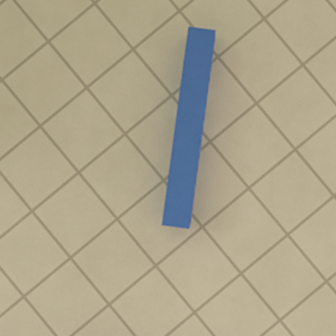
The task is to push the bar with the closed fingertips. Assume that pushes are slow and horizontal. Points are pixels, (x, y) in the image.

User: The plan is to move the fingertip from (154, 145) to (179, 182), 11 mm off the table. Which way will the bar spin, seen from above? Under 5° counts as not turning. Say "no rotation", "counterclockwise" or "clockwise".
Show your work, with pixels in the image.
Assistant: In the image, it goes mostly down.
The center of mass is at (189, 129).
The push's line passes left of the center of mass.
Pushing down, left of the center of mass, turns it counterclockwise.
Answer: counterclockwise
